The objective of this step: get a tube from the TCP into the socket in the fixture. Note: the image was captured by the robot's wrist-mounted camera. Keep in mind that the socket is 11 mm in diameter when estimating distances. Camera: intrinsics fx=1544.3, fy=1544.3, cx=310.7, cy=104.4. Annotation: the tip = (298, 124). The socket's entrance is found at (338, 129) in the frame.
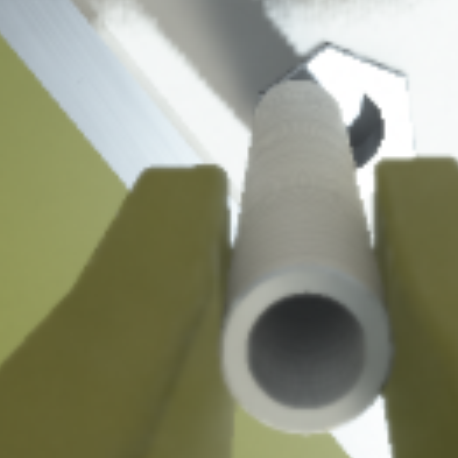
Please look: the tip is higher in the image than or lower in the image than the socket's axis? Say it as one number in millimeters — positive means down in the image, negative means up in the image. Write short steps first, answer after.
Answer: Tip at (298, 124), socket at (338, 129)
Gap along the axis ≈ 0.6 mm
Pushed straight in, it lands at (298, 123)
Its miss has a component of 6.3 px up in the image
Scale that way ≈ 8.23 px/mm
Offset = 6.3 / 8.23 = 0.8 mm
So: -0.8
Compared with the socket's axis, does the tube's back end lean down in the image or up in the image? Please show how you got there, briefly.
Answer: Tip at (298, 124)
50 mm back along its center line: (301, 214)
If it were straight, that would be at (304, 258)
The difference has a component of 43.0 px up in the image
At about 11.14 px/mm, that's 43.0 / 11.14 = 3.9 mm
Its back end leans asin(3.9 / 50) = 4° that way, so its tip points down in the image
So: Up
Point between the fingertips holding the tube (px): (303, 272)
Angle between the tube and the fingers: 5 deg
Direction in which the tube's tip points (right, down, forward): [-0.01, -0.14, 0.99]
